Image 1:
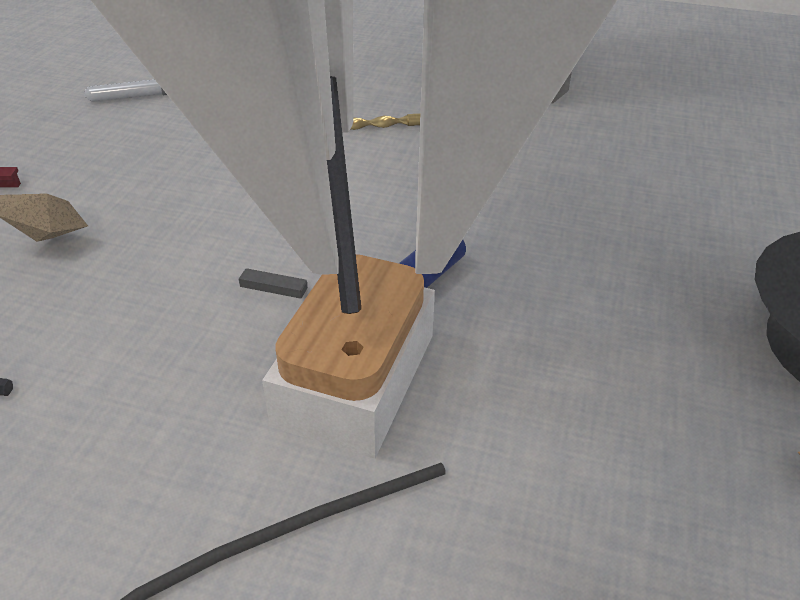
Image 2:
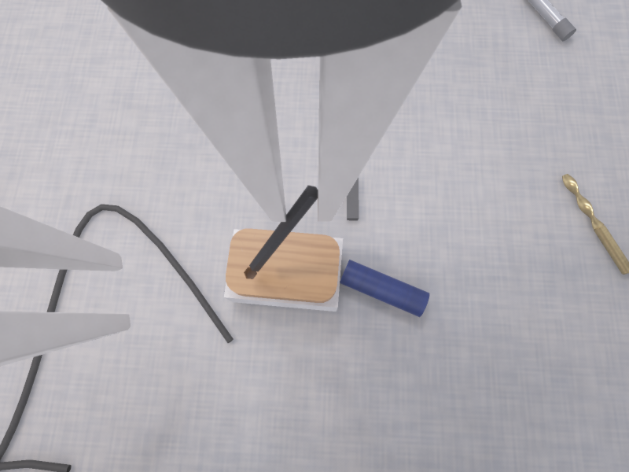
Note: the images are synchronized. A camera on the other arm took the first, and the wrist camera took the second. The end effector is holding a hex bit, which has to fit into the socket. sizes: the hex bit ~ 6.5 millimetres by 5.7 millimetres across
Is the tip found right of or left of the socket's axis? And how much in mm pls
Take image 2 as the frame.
Right, 4.3 mm
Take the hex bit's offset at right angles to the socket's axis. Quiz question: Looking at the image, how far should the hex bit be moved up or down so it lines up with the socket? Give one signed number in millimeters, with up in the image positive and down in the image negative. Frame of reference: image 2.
-1.2 mm
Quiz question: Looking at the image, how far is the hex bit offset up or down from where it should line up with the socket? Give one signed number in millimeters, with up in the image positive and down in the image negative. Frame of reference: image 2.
+1.2 mm
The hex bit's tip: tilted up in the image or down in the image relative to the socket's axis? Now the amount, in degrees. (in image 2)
Down, 12.4°
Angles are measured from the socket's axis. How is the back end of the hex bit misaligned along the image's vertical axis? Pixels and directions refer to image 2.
Tilted up
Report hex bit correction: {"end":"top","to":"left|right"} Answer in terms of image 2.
{"end":"top","to":"left"}
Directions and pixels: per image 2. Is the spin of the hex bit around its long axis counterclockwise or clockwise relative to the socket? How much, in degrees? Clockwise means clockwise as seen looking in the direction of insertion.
Counterclockwise, 5.6°
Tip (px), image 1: [351, 311]
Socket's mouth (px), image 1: [352, 348]
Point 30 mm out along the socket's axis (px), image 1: [349, 276]
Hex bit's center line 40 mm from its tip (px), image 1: [337, 185]
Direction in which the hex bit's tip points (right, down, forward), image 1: [0.09, 0.97, 0.23]
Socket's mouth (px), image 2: [250, 273]
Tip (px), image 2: [255, 266]
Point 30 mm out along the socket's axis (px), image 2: [240, 261]
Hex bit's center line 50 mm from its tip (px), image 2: [291, 219]
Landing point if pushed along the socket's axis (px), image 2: [258, 270]
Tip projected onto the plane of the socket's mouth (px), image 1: [352, 338]
